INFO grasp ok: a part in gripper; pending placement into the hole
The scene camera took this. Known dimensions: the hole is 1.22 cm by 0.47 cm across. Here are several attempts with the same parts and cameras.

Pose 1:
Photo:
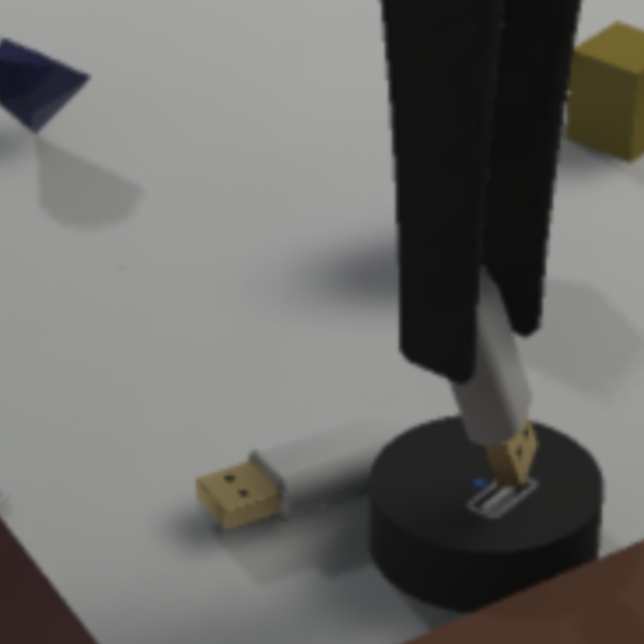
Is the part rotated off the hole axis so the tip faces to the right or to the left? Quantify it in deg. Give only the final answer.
17° right
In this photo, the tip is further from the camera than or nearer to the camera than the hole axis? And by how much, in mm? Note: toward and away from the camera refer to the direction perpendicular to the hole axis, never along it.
1.7 mm nearer
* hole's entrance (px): [502, 494]
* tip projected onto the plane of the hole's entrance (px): [516, 501]

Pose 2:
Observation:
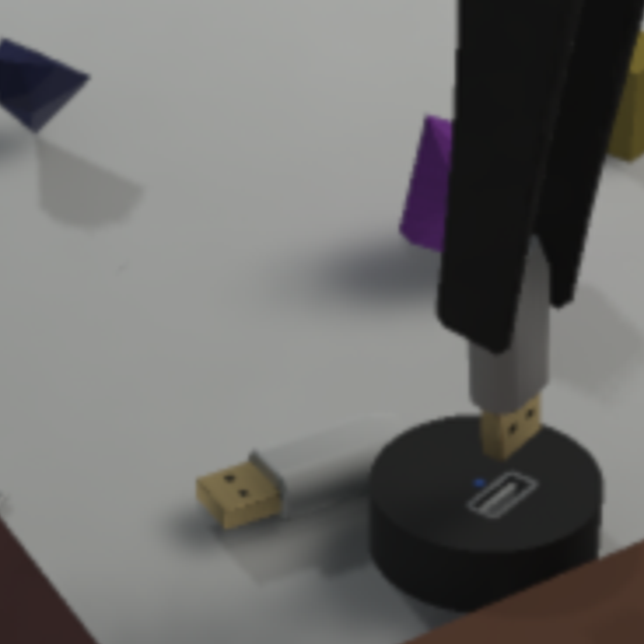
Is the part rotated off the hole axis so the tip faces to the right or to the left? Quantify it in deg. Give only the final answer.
4° right
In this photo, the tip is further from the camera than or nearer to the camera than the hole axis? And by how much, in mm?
1.7 mm further
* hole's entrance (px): [502, 494]
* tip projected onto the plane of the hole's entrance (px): [509, 489]

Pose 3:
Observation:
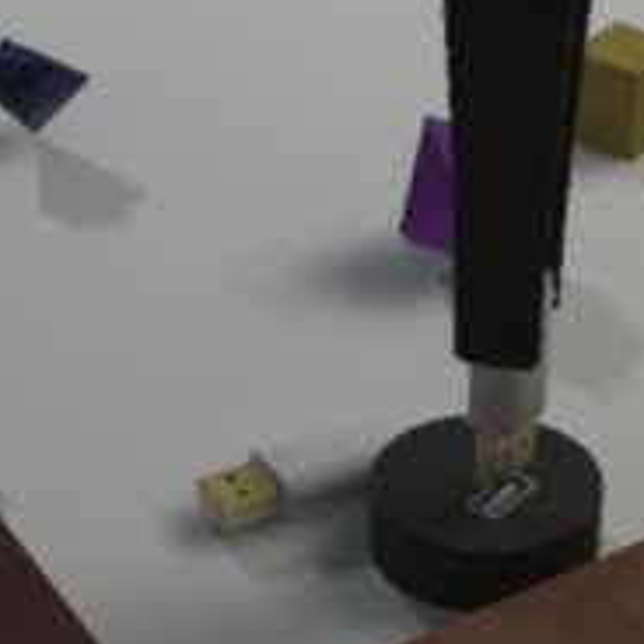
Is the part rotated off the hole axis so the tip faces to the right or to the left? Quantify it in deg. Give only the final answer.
0°
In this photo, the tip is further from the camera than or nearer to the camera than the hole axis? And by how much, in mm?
0.0 mm
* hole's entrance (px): [502, 494]
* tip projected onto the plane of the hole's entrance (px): [502, 494]
